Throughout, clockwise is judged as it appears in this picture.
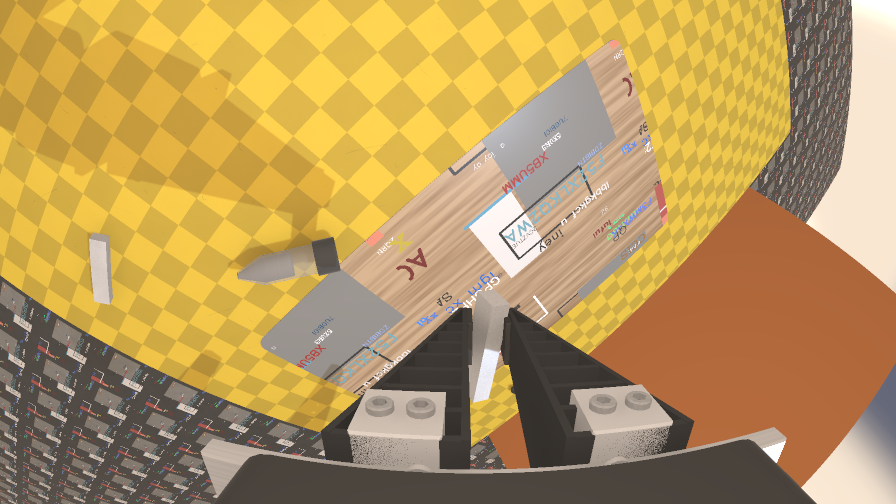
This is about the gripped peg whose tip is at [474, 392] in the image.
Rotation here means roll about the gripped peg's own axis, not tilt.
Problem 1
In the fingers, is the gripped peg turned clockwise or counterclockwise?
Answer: Counterclockwise

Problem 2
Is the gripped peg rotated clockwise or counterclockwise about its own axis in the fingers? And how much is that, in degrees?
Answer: Counterclockwise, 26 deg
